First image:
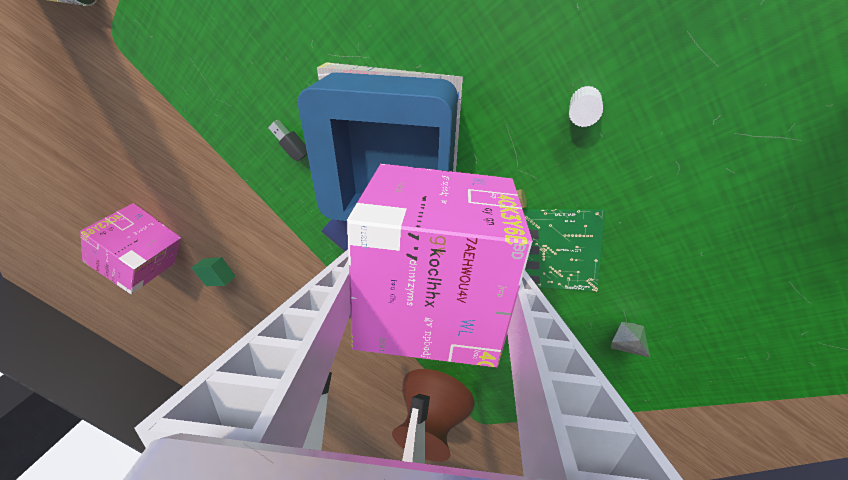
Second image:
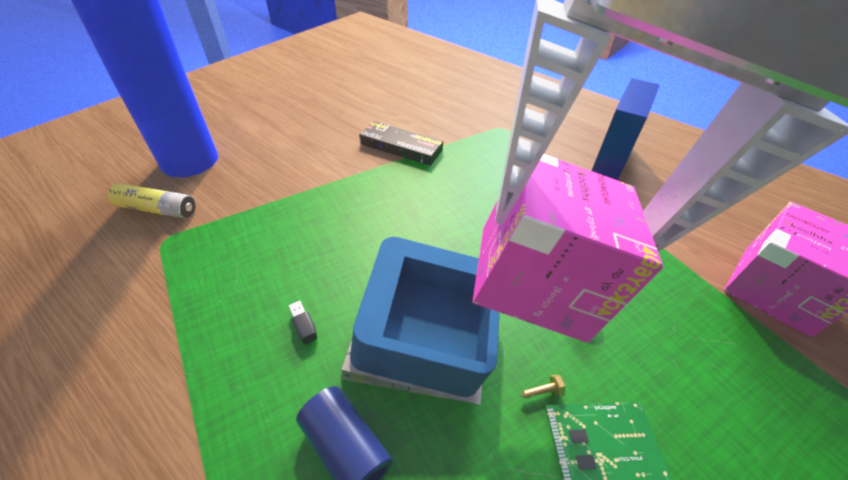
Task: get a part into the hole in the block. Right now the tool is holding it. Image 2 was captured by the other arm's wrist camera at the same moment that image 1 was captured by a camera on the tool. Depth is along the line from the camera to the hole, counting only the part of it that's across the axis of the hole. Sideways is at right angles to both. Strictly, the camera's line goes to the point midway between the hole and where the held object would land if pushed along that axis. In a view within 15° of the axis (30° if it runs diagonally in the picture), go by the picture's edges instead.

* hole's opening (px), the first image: (386, 174)
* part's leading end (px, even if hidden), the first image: (439, 228)
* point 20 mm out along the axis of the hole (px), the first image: (378, 190)
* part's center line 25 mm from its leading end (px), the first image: (436, 255)
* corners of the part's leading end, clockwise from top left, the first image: (382, 165), (509, 179), (487, 281), (380, 268)
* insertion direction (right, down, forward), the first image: [0.15, -0.61, 0.78]
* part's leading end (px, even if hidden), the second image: (529, 280)
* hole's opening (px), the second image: (442, 305)
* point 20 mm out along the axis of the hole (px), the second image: (449, 287)
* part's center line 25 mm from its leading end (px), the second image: (551, 248)
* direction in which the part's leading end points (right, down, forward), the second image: [-0.27, 0.70, 0.66]
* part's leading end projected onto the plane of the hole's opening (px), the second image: (501, 323)
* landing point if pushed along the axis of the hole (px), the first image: (449, 183)
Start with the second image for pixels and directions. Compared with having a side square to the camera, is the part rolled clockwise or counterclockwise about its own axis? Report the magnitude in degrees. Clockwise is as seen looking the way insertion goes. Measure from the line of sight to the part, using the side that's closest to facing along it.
counterclockwise, 23 degrees
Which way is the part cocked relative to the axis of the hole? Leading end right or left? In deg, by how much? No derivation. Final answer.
left, 2 degrees
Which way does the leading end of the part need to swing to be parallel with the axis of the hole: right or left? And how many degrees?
right, 2 degrees
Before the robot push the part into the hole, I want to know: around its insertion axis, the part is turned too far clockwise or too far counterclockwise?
Too far clockwise
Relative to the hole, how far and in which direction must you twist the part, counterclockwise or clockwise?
Twist it 3° counterclockwise.
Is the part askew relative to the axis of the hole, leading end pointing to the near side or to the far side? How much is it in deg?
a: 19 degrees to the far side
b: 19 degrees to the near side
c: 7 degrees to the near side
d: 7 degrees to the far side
c
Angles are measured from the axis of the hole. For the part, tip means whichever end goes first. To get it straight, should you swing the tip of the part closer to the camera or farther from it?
farther
